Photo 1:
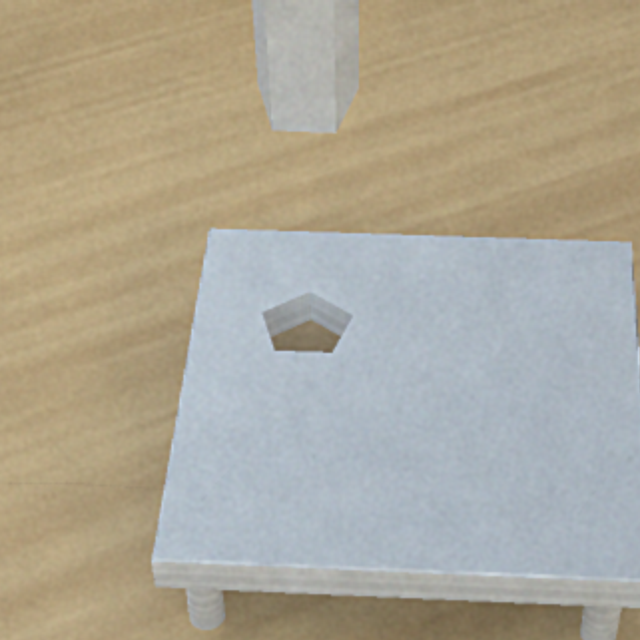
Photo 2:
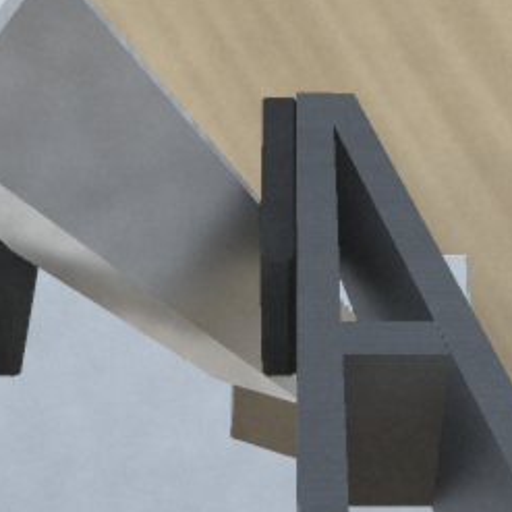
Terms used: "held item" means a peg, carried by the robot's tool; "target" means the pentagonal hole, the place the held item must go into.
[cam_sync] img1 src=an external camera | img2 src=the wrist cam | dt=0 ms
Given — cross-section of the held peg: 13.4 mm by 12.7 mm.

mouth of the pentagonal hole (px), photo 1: (306, 324)
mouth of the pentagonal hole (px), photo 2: (283, 399)
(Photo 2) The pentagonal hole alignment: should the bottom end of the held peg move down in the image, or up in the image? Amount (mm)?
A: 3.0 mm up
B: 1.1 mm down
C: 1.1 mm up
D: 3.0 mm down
C
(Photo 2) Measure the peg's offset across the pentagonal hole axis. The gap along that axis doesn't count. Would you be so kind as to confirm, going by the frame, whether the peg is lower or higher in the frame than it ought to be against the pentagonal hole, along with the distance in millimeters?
Lower, 1.1 mm
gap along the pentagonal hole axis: 40.3 mm
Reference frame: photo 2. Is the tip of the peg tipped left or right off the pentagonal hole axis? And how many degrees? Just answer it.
right, 13°
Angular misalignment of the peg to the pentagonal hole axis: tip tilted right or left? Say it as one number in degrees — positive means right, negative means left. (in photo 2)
13
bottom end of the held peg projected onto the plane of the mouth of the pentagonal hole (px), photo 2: (283, 409)
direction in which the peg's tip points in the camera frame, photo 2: [0.22, 0.27, 0.94]
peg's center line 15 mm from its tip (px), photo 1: (304, 18)
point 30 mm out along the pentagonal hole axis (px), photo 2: (282, 342)
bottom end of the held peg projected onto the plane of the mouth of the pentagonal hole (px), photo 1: (313, 324)
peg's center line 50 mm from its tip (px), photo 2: (75, 146)
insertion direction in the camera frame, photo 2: [0.00, 0.30, 0.96]
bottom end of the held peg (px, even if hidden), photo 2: (281, 329)
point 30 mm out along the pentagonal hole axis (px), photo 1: (300, 162)
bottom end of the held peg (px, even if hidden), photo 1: (307, 100)
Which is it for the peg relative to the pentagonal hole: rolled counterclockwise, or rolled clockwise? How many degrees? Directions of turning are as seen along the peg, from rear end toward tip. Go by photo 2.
0°
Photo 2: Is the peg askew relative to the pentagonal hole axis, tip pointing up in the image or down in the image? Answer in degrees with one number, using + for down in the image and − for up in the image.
-1
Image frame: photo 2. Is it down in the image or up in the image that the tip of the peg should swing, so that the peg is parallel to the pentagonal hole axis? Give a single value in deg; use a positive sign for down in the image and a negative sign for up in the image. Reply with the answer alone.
1
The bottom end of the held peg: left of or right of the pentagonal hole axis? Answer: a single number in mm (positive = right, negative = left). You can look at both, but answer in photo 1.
1.1
